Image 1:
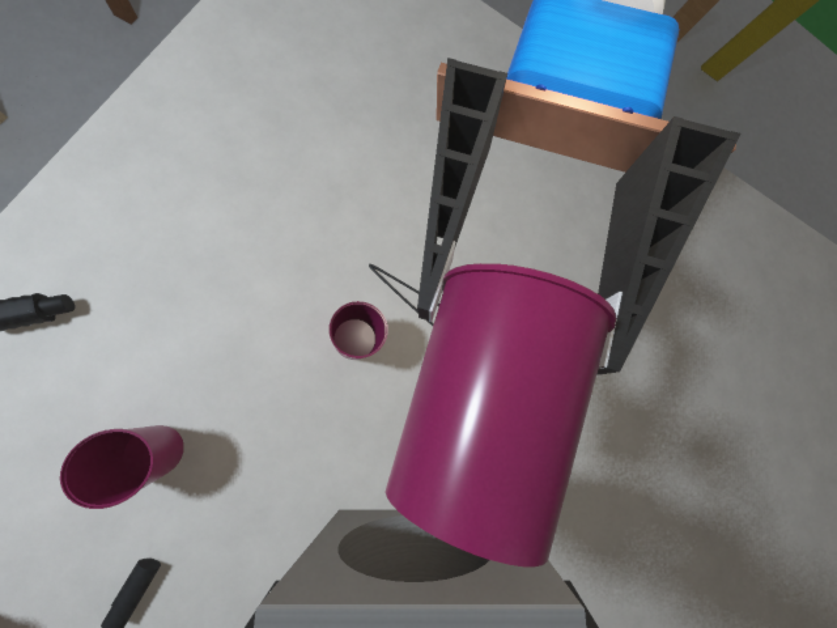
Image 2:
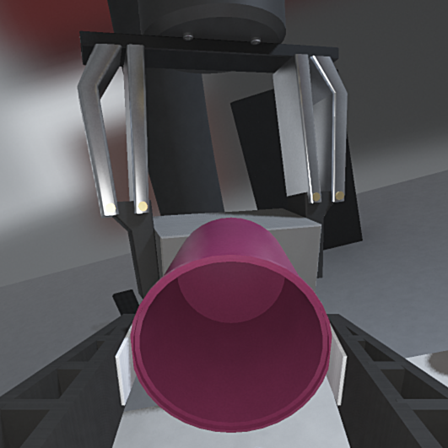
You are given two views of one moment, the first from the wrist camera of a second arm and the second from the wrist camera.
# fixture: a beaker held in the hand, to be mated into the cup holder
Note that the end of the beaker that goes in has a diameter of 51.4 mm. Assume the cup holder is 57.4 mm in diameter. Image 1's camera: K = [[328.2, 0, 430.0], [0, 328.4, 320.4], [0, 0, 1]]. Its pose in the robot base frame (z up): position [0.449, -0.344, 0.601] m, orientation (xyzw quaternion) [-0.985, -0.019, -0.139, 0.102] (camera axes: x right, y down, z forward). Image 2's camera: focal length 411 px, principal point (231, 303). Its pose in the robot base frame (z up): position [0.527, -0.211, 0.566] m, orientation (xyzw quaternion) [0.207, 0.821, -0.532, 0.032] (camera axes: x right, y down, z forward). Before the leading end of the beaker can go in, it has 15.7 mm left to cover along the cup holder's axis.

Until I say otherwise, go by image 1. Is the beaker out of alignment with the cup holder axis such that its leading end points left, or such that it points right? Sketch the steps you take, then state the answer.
Leading end at (463, 516)
50 mm back along its center line: (505, 363)
If it were straight, that would be at (460, 356)
The difference has a component of 45.6 px right
At about 2.9 px/mm, that's 45.6 / 2.9 = 15.7 mm
Its tail end leans asin(15.7 / 50) = 18° that way, so its leading end points left
Answer: Left
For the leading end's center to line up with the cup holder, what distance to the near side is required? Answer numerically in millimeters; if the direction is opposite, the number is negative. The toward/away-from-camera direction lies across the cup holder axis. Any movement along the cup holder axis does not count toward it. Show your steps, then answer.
Image 1: leading end at (463, 516), cup holder at (417, 540)
Image 2: leading end at (231, 273), cup holder at (248, 305)
Let g be the gap along the axis, d the offset away from image 1's camera, and s the offset to the right in image 1
s ≈ 15.5 mm
In image 1 it looks 6.1 mm out along the axis: 0.94 g + 0.34 d - 0.02 s = 6.1
In image 2 it looks 3.9 mm across the axis (right is positive): -0.65 d - 0.76 s = 3.9
Solving: g = 15.5 mm, d = -24.1 mm
Answer: -24.1
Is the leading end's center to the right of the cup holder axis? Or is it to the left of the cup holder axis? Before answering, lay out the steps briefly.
Leading end at (463, 516), cup holder at (417, 540)
Gap along the axis ≈ 15.7 mm
Pushed straight in, it lands at (464, 574)
Its miss has a component of 46.2 px right
Scale that way ≈ 2.98 px/mm
Offset = 46.2 / 2.98 = 15.5 mm
Answer: Right
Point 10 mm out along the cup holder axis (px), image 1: (418, 510)
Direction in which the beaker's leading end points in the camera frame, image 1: [-0.31, 0.92, -0.22]
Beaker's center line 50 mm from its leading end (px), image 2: (231, 320)
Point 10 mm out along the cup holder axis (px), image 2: (255, 312)
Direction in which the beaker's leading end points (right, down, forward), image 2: [0.00, -0.39, 0.92]
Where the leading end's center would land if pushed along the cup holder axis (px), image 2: (221, 263)
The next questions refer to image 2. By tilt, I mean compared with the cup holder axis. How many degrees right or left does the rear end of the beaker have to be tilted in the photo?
18° right.
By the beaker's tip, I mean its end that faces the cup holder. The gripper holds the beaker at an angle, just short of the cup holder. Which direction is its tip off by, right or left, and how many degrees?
Right, 18 degrees
